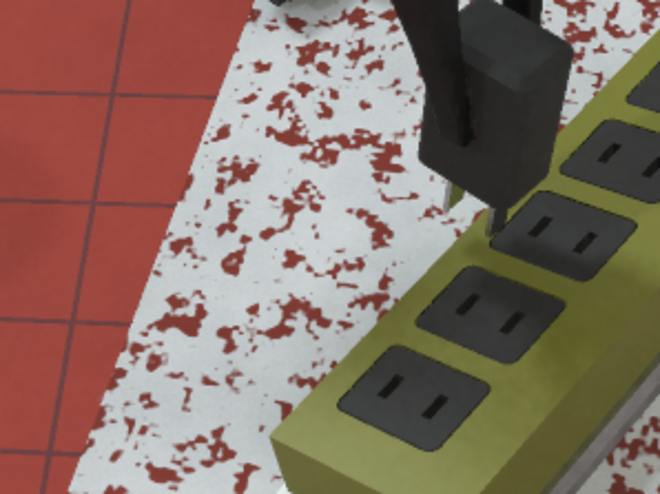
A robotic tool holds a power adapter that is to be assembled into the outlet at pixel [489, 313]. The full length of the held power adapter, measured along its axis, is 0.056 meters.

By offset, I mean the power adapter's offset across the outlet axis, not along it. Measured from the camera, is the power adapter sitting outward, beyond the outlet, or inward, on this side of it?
Outward
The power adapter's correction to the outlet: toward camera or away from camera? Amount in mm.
Toward camera, 25 mm.
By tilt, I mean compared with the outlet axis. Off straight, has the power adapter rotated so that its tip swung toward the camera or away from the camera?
Away from the camera
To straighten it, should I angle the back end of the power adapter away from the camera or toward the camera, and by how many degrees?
Away from the camera, 6.9 degrees
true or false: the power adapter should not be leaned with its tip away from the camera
true
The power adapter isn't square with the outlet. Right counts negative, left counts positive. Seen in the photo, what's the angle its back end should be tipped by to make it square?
13.3°
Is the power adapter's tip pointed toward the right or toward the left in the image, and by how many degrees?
Toward the left, 13.3°
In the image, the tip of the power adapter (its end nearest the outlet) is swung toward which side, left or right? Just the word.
left
